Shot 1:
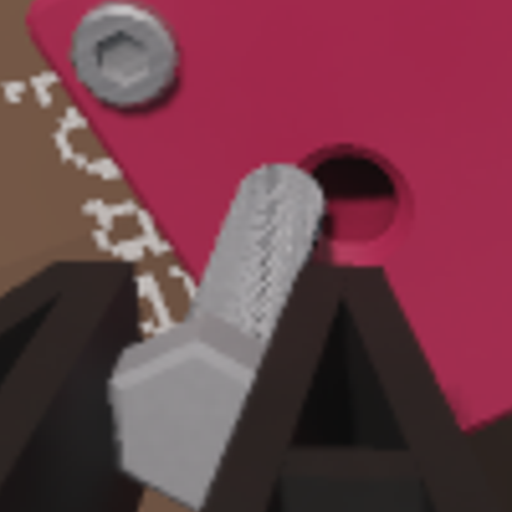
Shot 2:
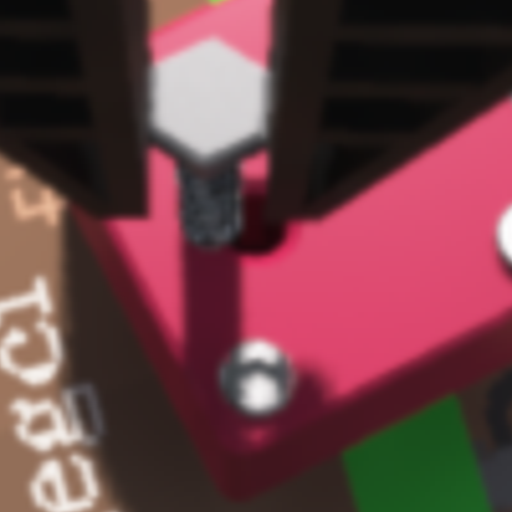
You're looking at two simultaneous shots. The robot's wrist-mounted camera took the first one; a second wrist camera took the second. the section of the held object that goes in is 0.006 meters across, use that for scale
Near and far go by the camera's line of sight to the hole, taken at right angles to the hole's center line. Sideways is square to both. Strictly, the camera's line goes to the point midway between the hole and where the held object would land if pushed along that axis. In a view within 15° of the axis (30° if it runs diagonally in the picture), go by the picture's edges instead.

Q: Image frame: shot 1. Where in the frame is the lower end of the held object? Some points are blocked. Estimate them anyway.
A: [281, 203]
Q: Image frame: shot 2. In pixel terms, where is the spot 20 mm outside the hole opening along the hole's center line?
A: [260, 157]
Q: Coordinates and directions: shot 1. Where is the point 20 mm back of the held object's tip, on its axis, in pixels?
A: [236, 326]
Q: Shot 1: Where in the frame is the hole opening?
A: [348, 206]
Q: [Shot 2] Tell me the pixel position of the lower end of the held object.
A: [209, 218]
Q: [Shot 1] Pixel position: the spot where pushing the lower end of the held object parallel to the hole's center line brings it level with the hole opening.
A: [282, 203]
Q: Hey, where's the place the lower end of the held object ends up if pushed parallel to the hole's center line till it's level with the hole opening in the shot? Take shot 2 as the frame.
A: [209, 218]
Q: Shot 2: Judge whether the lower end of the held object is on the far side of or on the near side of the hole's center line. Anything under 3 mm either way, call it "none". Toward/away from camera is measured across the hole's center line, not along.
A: none
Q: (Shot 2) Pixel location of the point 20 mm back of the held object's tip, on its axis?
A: [208, 154]
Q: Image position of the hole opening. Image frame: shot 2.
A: [256, 221]
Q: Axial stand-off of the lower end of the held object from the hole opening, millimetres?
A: 0 mm
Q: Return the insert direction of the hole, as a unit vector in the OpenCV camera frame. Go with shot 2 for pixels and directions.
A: [-0.02, 0.30, 0.95]
